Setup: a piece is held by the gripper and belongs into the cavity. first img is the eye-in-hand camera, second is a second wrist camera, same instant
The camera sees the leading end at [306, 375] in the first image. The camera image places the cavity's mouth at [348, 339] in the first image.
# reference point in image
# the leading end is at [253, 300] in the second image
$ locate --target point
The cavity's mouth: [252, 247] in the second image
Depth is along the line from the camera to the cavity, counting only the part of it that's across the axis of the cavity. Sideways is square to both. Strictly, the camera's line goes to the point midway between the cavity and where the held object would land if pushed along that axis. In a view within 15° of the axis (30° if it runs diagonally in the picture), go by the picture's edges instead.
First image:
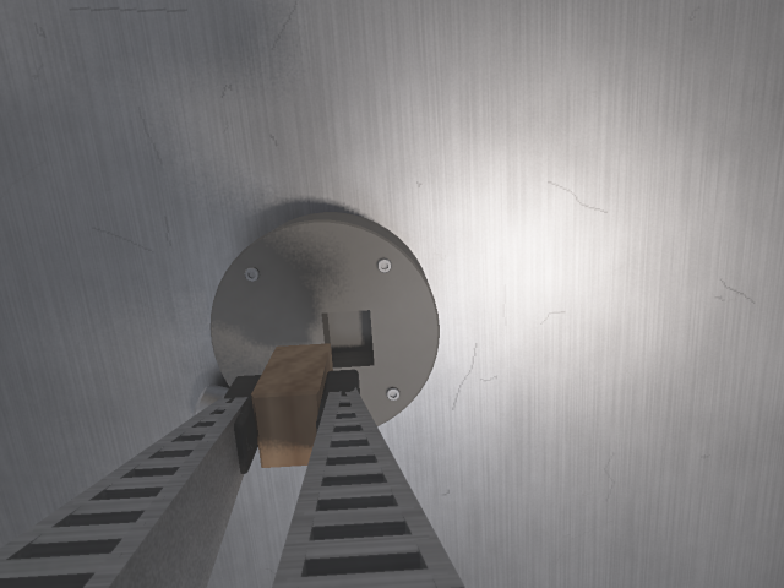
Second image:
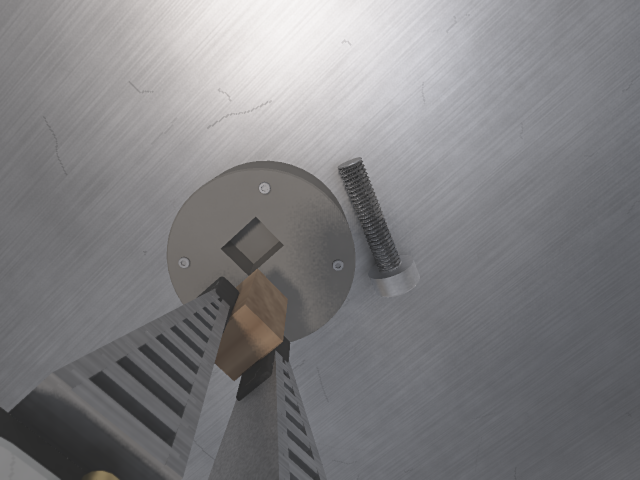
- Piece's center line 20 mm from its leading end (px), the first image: [296, 409]
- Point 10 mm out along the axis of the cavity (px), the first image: [346, 349]
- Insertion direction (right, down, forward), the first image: [-0.02, -0.25, 0.97]
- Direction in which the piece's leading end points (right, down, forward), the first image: [-0.03, -0.27, 0.96]
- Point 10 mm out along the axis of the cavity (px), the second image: [248, 254]
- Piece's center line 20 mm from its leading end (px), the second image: [244, 327]
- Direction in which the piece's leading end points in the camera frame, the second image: [-0.03, -0.27, 0.96]
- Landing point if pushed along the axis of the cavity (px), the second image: [263, 265]
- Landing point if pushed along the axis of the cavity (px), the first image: [321, 335]

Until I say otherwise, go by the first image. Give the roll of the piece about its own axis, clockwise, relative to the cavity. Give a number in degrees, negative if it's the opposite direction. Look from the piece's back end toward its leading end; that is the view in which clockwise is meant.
1

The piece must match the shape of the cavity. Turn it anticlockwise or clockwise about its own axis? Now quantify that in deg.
Anticlockwise, 1 degree

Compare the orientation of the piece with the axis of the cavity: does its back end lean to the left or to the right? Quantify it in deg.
Right, 1 degree

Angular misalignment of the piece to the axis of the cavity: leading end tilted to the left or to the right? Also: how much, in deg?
Left, 1 degree

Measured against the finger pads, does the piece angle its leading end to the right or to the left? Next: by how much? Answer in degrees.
0 degrees

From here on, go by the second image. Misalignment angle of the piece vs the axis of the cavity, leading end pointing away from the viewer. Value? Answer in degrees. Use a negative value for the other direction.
1

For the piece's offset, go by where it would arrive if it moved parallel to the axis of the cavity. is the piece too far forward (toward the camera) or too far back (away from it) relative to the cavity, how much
too far back, 6.2 mm

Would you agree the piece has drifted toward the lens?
No
